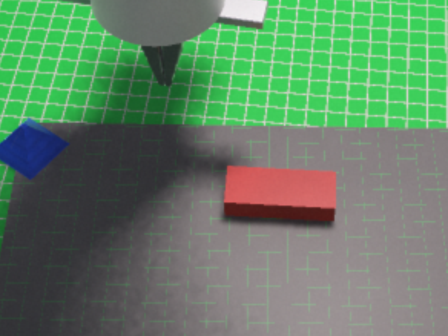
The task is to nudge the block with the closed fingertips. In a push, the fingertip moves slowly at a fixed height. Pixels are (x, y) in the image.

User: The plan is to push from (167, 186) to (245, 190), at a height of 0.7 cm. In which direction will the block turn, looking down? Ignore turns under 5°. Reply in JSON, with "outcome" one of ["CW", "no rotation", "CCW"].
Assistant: {"outcome": "no rotation"}
